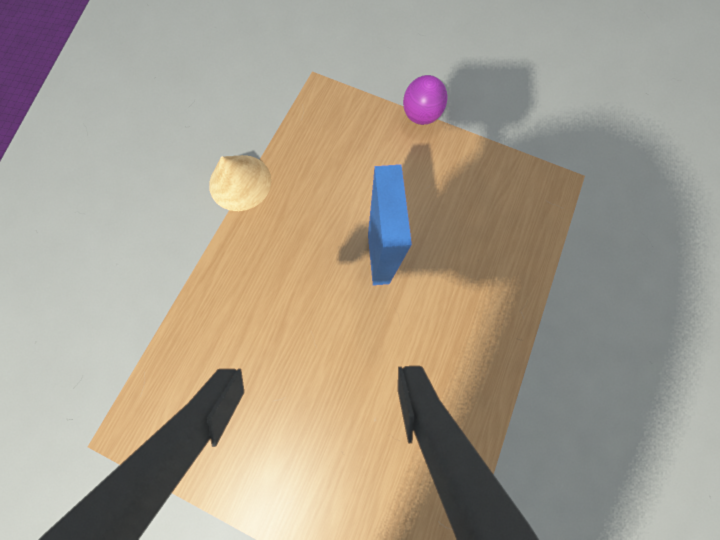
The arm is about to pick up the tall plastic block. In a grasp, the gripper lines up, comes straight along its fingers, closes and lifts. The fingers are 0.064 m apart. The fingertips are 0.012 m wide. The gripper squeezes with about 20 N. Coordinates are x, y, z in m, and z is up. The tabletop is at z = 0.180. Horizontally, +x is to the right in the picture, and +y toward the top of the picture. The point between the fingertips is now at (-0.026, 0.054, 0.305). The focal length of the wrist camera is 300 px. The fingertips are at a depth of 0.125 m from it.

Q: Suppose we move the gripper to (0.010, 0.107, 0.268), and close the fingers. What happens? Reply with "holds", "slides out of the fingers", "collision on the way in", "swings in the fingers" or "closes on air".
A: closes on air
